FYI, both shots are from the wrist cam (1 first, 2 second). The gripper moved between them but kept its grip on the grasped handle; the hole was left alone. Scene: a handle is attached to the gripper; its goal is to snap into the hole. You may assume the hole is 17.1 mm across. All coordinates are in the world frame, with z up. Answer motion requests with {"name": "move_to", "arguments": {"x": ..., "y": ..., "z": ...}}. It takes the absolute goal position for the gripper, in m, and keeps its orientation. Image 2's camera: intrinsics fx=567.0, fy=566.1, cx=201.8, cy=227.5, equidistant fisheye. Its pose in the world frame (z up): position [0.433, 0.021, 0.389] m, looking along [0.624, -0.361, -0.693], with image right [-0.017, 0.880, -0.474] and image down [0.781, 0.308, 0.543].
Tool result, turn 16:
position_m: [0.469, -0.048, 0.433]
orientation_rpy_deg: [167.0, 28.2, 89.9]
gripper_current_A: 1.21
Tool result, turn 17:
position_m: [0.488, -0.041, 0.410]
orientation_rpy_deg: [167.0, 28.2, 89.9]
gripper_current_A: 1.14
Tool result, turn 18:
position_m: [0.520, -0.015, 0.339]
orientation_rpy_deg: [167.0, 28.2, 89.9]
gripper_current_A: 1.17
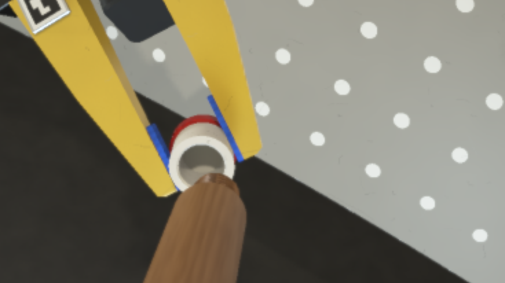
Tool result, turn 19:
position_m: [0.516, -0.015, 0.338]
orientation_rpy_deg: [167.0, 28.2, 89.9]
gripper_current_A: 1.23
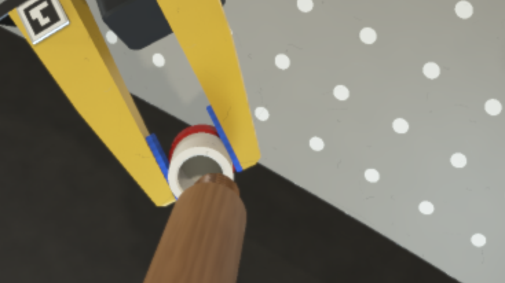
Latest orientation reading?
[167.0, 28.2, 89.9]
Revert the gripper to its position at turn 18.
{"name": "move_to", "arguments": {"x": 0.520, "y": -0.015, "z": 0.339}}
